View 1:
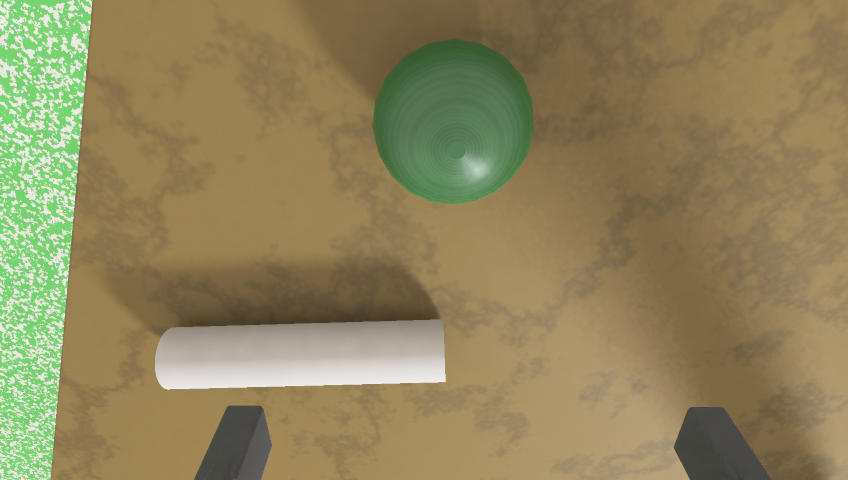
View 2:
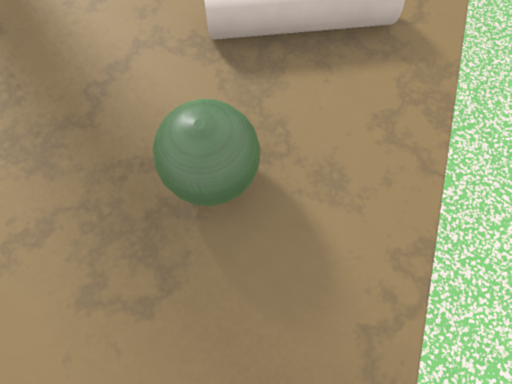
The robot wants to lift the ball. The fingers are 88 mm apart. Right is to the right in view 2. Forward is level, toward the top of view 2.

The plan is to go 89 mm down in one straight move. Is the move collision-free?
Yes.
